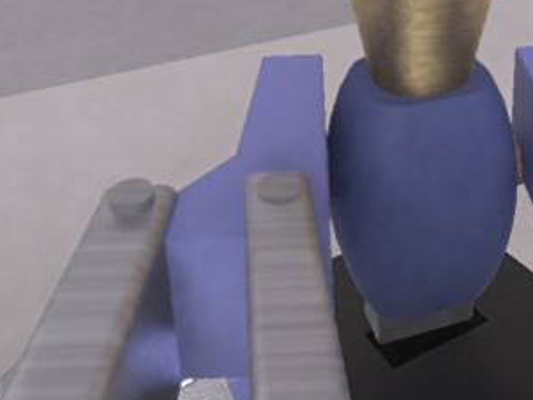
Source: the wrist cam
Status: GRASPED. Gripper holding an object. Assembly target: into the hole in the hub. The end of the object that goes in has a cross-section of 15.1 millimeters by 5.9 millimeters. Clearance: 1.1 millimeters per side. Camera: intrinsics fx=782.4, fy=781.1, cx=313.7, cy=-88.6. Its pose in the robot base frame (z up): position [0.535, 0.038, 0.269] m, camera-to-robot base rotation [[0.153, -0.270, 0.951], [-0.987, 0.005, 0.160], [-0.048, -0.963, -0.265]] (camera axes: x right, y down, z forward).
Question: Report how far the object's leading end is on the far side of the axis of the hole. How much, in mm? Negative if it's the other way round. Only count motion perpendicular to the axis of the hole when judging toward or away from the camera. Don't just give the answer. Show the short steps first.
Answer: Leading end at (418, 317), hole at (426, 327)
Gap along the axis ≈ 0.5 mm
Pushed straight in, it lands at (418, 320)
Its miss has a component of 7.2 px to the far side
Scale that way ≈ 4.85 px/mm
Offset = 7.2 / 4.85 = 1.5 mm
So: +1.5
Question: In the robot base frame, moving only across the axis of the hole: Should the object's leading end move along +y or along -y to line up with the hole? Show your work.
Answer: Move right ≈ 1.2 mm, along [0.06, -1.00, 0.03]
Move to the far side ≈ -1.5 mm, along [1.00, 0.06, -0.05]
y: 1.2 × -1.0 + -1.5 × 0.06 = -1.3 mm
So: -y
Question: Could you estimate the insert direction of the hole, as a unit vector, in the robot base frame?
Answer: [-0.05, -0.03, -1.00]
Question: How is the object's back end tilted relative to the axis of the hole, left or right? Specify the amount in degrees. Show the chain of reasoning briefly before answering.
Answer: Leading end at (418, 317)
50 mm back along its center line: (420, 17)
If it were straight, that would be at (401, 3)
The difference has a component of 17.3 px right
At about 7.48 px/mm, that's 17.3 / 7.48 = 2.3 mm
Its back end leans asin(2.3 / 50) = 3° that way, so its leading end points left
So: Right, 3°
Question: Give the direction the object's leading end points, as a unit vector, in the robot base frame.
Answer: [0.04, 0.02, -1.00]
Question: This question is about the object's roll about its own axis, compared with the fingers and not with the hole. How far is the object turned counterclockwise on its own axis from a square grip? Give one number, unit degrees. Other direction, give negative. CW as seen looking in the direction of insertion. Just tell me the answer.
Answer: +16
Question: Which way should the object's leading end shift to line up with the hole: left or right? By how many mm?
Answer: Right, 1.2 mm
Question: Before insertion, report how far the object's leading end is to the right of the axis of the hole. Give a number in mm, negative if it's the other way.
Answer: -1.2
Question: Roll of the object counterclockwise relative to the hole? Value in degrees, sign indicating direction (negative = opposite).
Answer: -12
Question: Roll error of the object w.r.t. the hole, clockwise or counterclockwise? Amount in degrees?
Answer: Clockwise, 12°
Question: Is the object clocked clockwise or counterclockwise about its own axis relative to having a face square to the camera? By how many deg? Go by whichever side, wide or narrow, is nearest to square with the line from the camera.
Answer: Counterclockwise, 24°
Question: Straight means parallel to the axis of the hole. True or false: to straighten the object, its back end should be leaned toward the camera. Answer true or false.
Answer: false
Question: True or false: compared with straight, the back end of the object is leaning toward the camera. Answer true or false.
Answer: true
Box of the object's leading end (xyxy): [367, 292, 469, 344]
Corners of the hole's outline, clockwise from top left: (363, 334), (455, 290), (489, 320), (393, 369)
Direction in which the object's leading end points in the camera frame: [0.04, 0.95, 0.31]
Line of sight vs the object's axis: 45°
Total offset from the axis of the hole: 1.9 mm
